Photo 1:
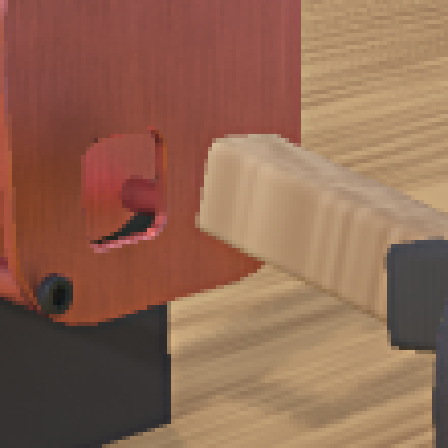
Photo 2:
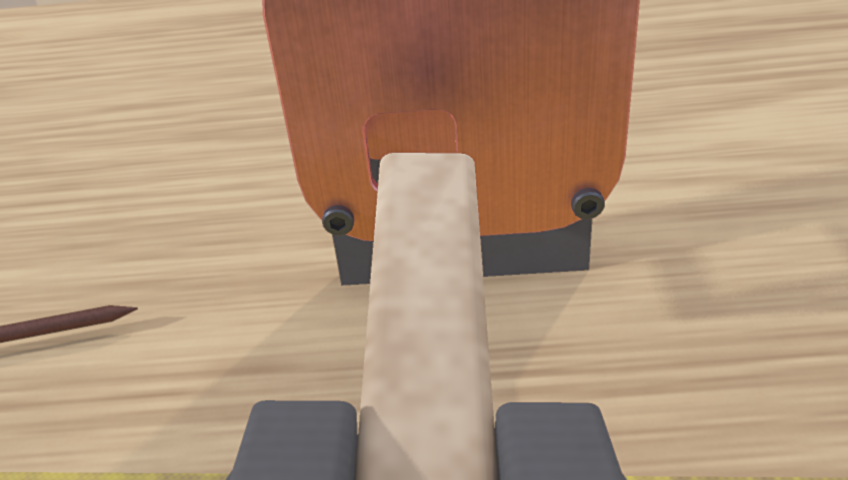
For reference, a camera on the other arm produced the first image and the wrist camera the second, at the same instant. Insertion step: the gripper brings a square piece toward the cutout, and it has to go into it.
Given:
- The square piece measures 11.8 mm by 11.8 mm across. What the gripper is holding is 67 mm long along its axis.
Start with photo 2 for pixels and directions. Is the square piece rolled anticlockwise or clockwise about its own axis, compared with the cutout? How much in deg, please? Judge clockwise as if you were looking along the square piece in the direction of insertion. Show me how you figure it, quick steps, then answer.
Across its tip, its midline runs from (385,187) to (468,187)
Matched to the cutout, that would run from (385,189) to (468,185)
So it's rolled about 5° clockwise
Final answer: 5° clockwise
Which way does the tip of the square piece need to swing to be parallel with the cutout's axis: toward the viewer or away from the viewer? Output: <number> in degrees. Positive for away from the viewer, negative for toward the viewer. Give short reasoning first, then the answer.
Tip at (426,187)
30 mm back along its center line: (426,380)
If it were straight, that would be at (428,350)
The difference has a component of 32.8 px away from the viewer
At about 7.41 px/mm, that's 32.8 / 7.41 = 4.4 mm
Its tail end leans asin(4.4 / 30) = 8° that way, so its tip points toward the viewer
Final answer: 8
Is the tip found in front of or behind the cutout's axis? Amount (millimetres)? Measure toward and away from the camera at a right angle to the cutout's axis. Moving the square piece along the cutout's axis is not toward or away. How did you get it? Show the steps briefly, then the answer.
Photo 2: tip at (426,187), cutout at (411,153)
Photo 1: tip at (234,181), cutout at (126,189)
Let g be the gap along the axis, d the offset away from photo 2's camera, and s the offset to the right in photo 2
s ≈ 2.1 mm
In photo 2 it looks 4.3 mm out along the axis: 0.47 g + 0.88 d - 0.02 s = 4.3
In photo 1 it looks 12.3 mm out along the axis: 0.7 g + 0.2 d + 0.69 s = 12.3
Solving: g = 16.6 mm, d = -3.9 mm
Final answer: 3.9 mm in front
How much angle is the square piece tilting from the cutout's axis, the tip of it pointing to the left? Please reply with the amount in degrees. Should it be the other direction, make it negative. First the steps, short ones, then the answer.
Tip at (426,187)
30 mm back along its center line: (426,380)
If it were straight, that would be at (428,350)
The difference has a component of 1.0 px to the left
At about 10.32 px/mm, that's 1.0 / 10.32 = 0.1 mm
Its tail end leans asin(0.1 / 30) = 0° that way
Final answer: 0
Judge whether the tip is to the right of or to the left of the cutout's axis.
Right
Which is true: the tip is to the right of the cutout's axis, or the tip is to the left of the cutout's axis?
Right
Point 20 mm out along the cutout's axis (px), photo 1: (239,220)
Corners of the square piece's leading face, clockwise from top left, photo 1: (209,141), (272,135), (258,218), (196,227)
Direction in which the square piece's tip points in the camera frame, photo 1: [-0.75, -0.43, 0.50]
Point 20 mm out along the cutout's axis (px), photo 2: (409,227)
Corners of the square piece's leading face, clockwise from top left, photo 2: (384,153), (470,154), (466,218), (386,217)
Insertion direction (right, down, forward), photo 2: [0.01, -0.57, 0.82]
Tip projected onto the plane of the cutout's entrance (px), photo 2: (426,129)
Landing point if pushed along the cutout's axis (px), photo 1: (140,156)
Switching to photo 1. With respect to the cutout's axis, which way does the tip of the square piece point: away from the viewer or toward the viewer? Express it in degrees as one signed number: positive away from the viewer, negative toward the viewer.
-2
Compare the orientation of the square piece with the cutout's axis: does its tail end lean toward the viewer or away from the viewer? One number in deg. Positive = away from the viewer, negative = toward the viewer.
2
